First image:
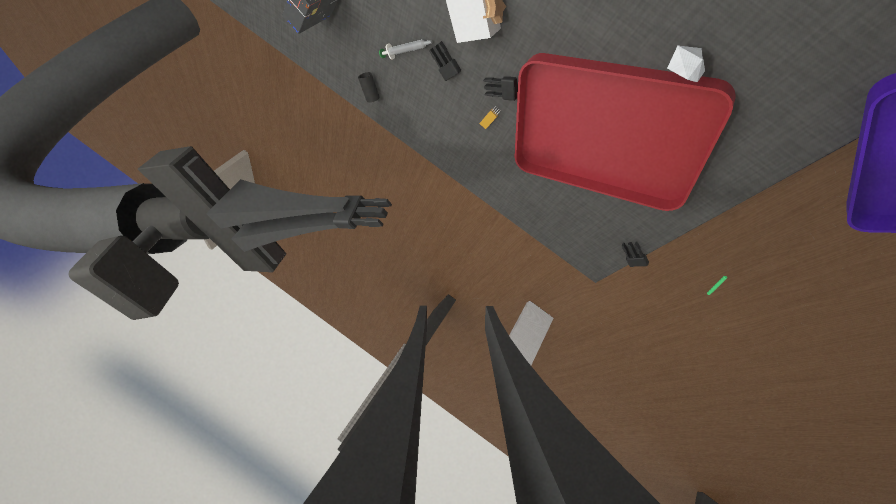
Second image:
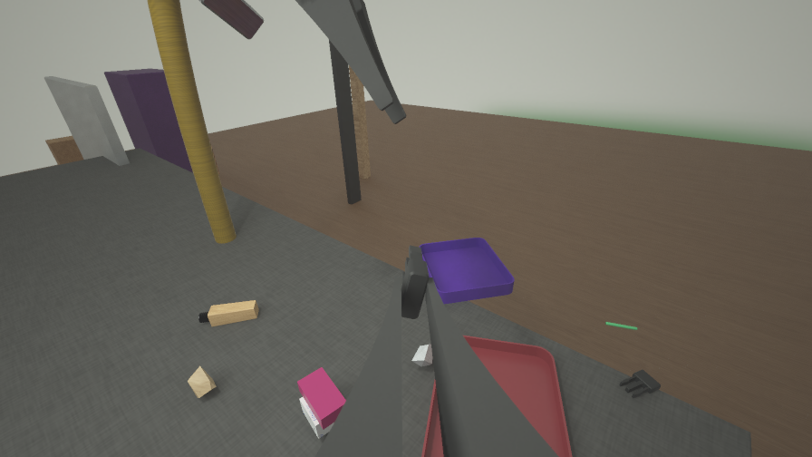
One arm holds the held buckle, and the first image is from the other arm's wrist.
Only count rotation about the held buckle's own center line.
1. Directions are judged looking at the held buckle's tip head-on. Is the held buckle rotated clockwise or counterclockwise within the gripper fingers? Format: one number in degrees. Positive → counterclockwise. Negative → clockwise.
+12
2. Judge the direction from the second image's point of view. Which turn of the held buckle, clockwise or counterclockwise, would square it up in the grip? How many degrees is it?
12° counterclockwise
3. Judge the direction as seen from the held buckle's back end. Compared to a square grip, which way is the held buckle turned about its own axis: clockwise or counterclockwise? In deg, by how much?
12° clockwise
